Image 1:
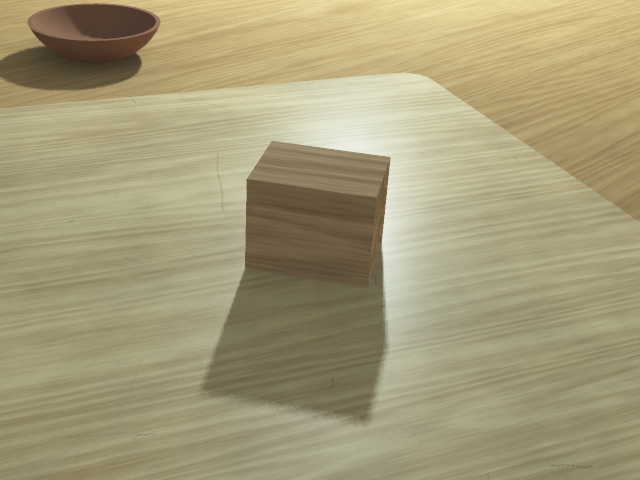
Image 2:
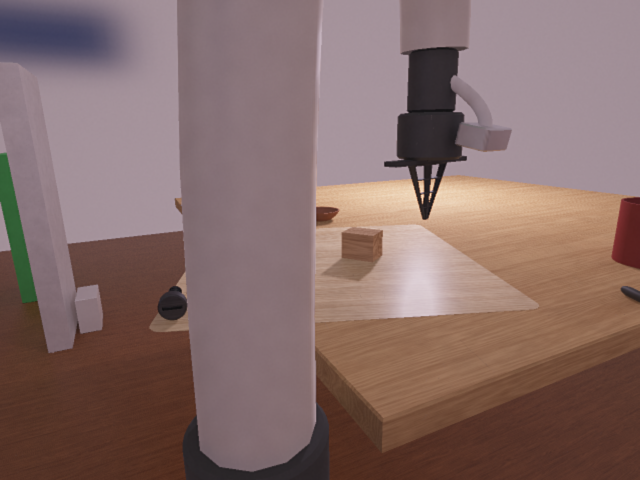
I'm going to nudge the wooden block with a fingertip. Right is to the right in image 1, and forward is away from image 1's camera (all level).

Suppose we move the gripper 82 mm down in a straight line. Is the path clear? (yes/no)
yes
